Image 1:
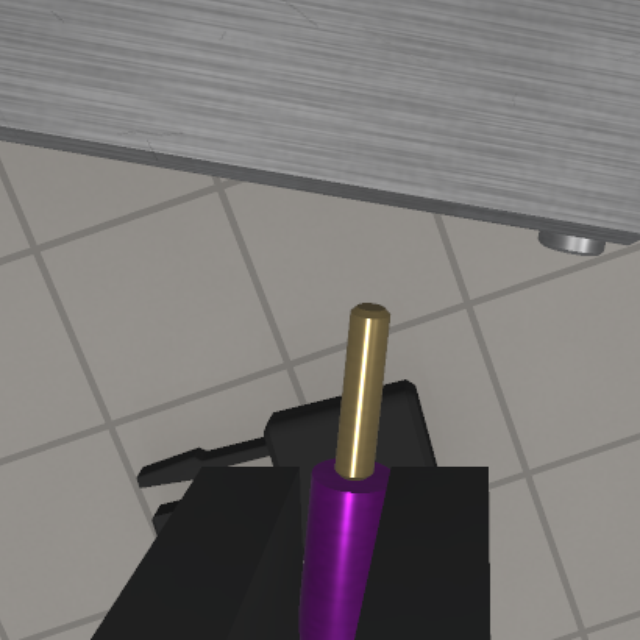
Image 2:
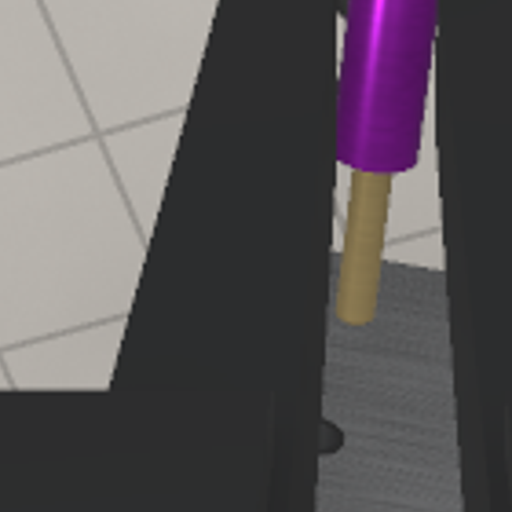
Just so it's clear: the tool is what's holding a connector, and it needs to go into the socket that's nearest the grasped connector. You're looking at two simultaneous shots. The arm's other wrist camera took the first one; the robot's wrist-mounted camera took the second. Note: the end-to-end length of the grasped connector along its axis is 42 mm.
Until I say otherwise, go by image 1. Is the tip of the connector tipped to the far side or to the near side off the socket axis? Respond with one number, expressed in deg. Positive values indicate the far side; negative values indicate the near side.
-2
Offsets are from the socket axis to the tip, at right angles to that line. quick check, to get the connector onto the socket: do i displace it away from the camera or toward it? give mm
toward the camera, 1.9 mm
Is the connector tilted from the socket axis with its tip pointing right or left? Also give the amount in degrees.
3 degrees left
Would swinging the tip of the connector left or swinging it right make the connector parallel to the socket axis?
right
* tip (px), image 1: (371, 307)
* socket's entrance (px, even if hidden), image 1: (411, 182)
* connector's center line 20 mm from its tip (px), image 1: (351, 492)
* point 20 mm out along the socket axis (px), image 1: (378, 381)
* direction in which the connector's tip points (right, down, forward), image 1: [0.12, -0.96, -0.24]
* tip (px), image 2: (354, 318)
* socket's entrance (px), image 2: (313, 435)
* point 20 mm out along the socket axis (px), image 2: (345, 266)
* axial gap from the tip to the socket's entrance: 13.2 mm
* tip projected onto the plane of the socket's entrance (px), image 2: (333, 427)
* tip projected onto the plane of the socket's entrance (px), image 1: (392, 176)
